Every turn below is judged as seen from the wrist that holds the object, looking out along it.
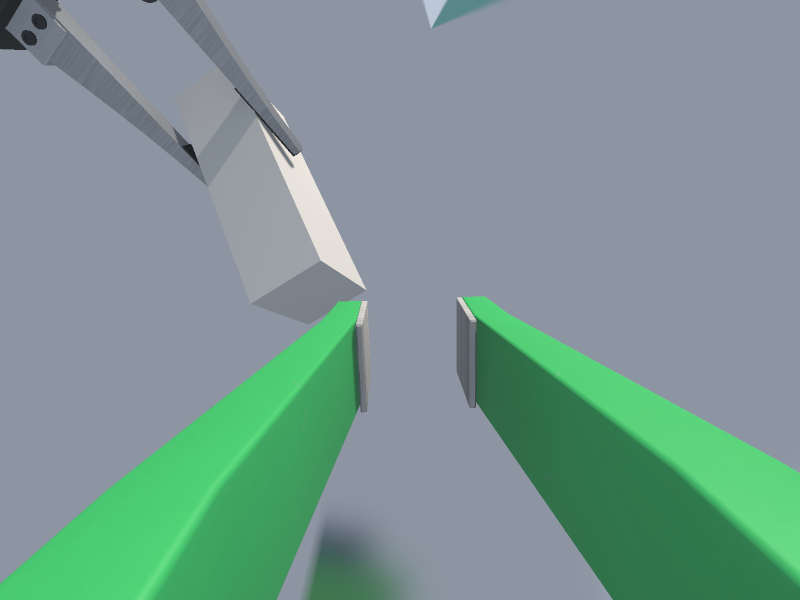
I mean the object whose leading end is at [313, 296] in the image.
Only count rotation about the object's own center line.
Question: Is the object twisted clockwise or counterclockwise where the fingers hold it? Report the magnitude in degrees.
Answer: Counterclockwise, 13°
